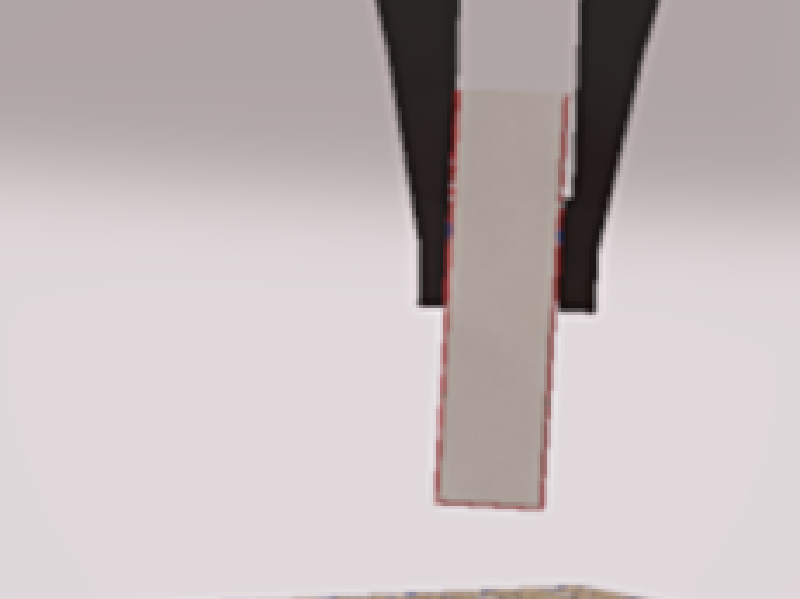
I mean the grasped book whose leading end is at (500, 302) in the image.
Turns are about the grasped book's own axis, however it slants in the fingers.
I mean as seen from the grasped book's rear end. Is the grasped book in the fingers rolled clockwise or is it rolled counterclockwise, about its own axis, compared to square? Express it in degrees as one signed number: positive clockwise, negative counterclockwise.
-1.0
